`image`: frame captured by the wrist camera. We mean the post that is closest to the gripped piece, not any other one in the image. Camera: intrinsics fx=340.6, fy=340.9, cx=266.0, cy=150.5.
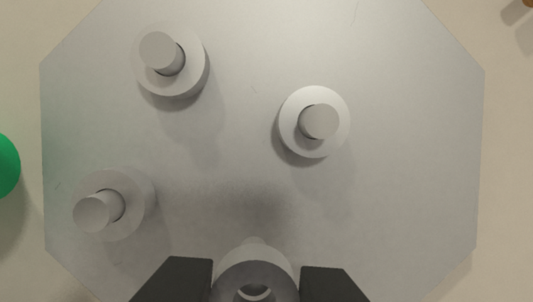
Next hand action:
It's lined up and straight, so slide it straight on.
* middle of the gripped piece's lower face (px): (254, 282)
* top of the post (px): (253, 279)
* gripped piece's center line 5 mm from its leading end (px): (254, 291)
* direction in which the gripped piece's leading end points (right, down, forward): [-0.04, -0.07, 1.00]
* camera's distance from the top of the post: 8.9 cm
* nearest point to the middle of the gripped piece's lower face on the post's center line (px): (253, 281)
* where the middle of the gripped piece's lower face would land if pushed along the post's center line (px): (254, 279)
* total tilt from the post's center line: 0 deg
